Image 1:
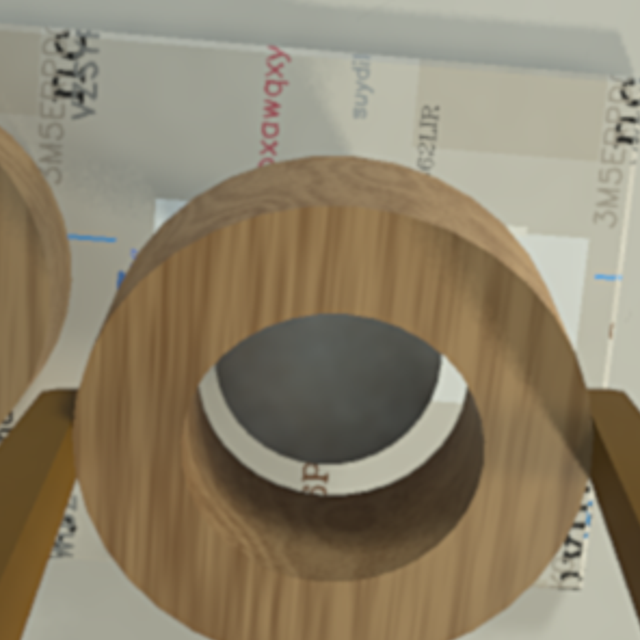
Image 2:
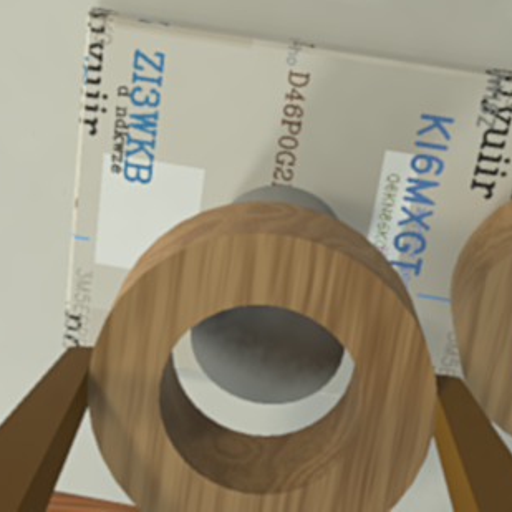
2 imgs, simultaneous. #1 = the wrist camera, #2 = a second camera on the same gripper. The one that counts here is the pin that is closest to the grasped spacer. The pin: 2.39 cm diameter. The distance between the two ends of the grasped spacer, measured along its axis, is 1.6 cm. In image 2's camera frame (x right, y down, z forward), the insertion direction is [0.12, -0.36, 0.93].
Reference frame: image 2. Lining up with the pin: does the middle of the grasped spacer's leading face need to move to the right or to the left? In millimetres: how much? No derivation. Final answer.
right, 0.3 mm
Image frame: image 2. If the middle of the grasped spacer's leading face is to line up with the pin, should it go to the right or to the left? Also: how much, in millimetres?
right, 0.3 mm
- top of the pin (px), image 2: (266, 340)
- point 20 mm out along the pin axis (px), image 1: (337, 409)
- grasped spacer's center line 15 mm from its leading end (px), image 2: (260, 398)
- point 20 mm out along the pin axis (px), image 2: (255, 424)
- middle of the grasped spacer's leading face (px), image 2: (263, 351)
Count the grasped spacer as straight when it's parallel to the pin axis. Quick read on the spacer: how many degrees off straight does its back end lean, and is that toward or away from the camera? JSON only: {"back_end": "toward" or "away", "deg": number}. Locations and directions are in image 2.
{"back_end": "toward", "deg": 11}
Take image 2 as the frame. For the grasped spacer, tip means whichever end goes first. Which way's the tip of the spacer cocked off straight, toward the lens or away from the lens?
Away
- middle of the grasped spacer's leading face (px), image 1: (332, 377)
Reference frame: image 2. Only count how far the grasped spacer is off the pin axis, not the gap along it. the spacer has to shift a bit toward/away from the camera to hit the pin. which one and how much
away, 1.1 mm
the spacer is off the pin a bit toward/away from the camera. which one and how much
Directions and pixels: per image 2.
toward, 1.1 mm
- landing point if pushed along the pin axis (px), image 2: (265, 334)
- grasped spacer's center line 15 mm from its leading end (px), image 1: (332, 448)
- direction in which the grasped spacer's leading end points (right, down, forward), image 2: [0.07, -0.18, 0.98]
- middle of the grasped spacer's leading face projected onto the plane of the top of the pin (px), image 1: (331, 366)
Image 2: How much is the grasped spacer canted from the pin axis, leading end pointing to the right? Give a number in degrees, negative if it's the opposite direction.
-2
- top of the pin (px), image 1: (328, 356)
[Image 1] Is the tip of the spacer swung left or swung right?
It's swung right.
